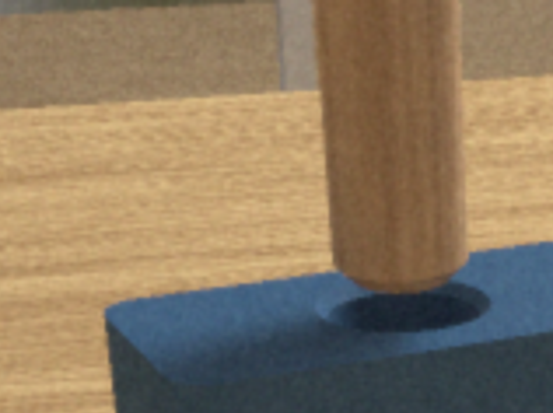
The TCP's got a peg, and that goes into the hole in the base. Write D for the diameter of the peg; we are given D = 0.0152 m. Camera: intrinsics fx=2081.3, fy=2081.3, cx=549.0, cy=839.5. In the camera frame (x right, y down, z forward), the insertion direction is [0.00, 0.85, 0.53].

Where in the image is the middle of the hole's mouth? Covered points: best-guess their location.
(403, 303)
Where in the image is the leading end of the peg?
(401, 275)
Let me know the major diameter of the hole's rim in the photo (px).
153
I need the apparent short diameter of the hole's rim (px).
48
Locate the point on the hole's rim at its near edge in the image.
(404, 328)
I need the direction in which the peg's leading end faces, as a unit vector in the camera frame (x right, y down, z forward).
[0.01, 0.83, 0.56]
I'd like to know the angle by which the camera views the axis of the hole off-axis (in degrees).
72
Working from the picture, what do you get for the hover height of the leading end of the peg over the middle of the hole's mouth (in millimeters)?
5.1
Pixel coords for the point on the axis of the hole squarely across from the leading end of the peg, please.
(401, 260)
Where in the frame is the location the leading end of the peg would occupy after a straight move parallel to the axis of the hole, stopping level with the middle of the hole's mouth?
(403, 320)
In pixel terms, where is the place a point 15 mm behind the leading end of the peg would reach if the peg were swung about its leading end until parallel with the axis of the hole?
(396, 139)
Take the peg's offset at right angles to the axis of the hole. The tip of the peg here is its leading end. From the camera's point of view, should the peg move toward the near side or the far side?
Toward the far side.
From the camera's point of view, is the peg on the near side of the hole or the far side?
The near side.
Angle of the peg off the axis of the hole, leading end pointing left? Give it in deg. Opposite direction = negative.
-1
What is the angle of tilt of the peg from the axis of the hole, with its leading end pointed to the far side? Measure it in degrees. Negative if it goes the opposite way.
2
